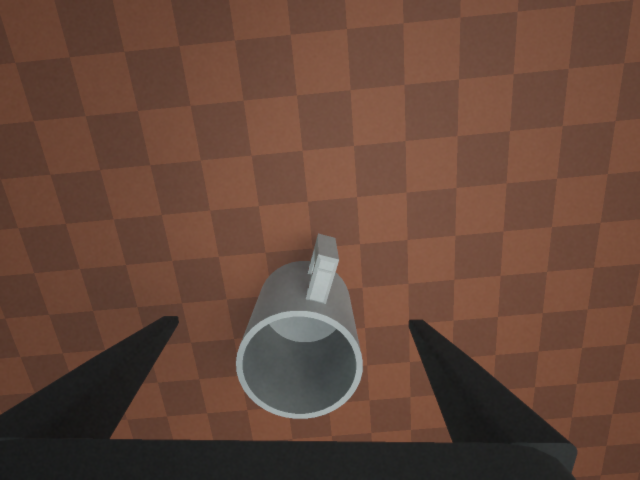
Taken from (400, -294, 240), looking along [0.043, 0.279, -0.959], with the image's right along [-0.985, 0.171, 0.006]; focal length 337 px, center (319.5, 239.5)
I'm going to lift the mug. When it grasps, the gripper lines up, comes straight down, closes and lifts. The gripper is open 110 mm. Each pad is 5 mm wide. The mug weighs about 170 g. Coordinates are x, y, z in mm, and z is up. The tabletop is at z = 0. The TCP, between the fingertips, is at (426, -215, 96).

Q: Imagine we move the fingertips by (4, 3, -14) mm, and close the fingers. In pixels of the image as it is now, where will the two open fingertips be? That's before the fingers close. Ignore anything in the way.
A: (183, 312) and (394, 315)

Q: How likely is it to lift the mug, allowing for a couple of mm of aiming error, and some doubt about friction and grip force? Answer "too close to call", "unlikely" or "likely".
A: unlikely
